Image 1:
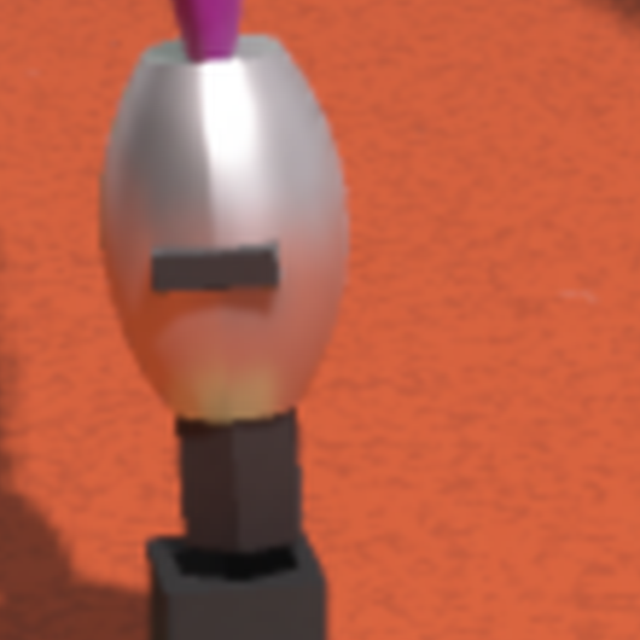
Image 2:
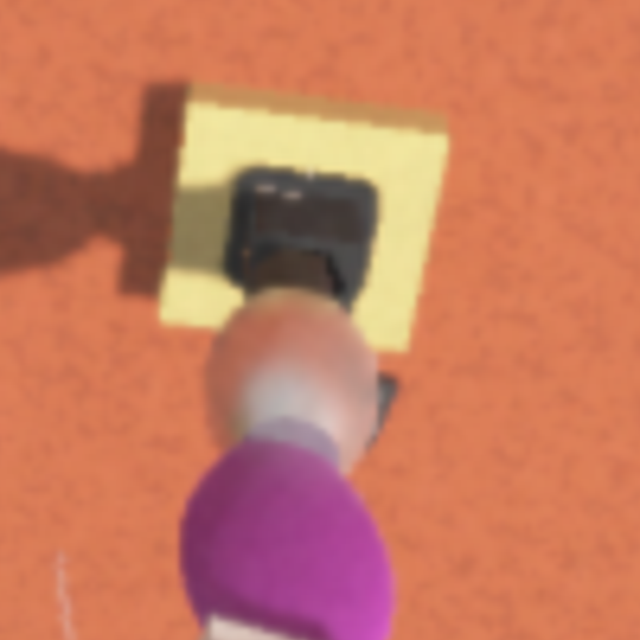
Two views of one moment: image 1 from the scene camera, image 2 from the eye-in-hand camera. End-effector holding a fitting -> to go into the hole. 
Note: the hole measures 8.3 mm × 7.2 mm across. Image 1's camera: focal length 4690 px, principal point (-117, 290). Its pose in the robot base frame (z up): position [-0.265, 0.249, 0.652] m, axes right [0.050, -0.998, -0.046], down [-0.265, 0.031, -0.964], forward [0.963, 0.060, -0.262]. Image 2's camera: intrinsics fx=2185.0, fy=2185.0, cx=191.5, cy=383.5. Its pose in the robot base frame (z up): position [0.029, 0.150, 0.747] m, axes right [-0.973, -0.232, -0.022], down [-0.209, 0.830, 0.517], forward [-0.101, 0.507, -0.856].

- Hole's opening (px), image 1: (235, 560)
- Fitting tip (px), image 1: (244, 534)
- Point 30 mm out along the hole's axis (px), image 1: (222, 65)
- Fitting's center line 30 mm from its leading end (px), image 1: (210, 39)
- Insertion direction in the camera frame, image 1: [0.05, 0.96, 0.26]
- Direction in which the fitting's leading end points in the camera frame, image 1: [0.08, 0.97, 0.24]
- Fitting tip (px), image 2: (292, 280)
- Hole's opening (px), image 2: (303, 282)
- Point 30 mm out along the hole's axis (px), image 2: (311, 452)
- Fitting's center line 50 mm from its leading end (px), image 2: (285, 612)
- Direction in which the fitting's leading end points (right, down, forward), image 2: [0.05, -0.54, 0.84]
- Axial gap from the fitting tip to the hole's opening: 1.2 mm
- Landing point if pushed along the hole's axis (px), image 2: (292, 274)
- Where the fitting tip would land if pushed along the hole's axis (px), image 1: (245, 553)

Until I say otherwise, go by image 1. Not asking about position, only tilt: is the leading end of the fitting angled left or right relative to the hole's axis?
Right

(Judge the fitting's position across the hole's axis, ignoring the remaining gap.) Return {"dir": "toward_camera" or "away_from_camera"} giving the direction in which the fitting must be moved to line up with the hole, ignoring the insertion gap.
{"dir": "toward_camera"}

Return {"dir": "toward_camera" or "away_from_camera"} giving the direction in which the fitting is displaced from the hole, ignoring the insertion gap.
{"dir": "away_from_camera"}
